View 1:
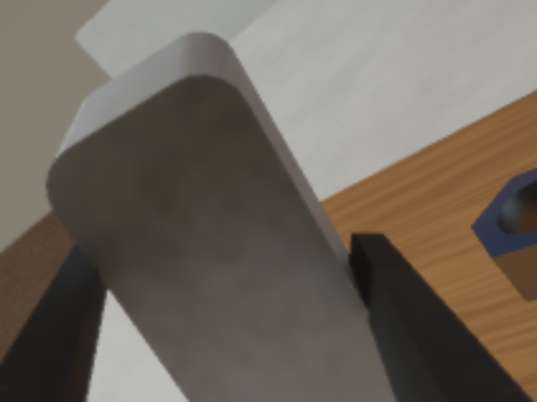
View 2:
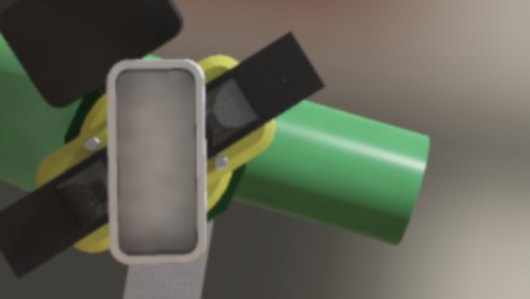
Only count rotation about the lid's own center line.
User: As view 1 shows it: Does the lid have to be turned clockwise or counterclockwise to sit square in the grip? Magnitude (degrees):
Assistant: clockwise, 31 deg
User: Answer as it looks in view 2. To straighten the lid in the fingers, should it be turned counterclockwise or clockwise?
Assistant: counterclockwise
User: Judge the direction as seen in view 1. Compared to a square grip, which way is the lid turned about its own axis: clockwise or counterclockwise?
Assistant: counterclockwise
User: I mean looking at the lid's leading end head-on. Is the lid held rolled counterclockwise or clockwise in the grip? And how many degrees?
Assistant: clockwise, 31 deg
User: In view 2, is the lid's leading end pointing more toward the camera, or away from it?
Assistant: toward
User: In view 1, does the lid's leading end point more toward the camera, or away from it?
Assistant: away
